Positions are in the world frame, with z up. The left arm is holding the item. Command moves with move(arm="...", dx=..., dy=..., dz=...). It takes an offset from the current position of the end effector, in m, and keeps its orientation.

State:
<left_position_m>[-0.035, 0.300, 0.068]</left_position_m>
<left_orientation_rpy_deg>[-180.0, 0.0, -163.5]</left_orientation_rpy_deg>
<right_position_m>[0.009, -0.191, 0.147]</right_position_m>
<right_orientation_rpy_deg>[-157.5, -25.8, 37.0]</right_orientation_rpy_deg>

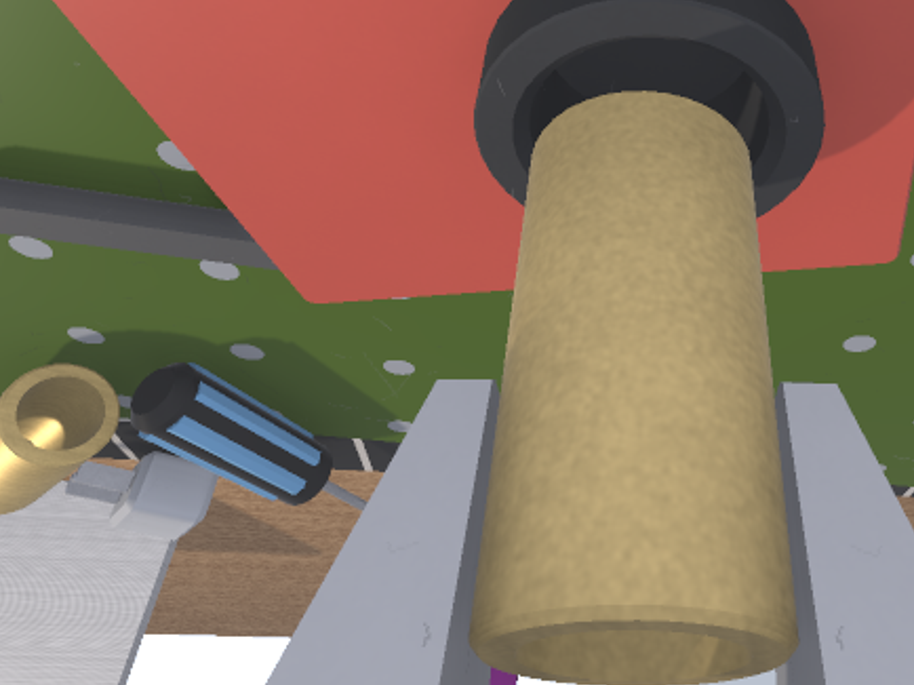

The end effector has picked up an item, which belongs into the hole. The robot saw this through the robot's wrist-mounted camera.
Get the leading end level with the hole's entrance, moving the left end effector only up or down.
move(arm="left", dx=0.000, dy=0.000, dz=-0.005)

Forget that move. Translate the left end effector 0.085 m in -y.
move(arm="left", dx=0.000, dy=-0.085, dz=0.000)
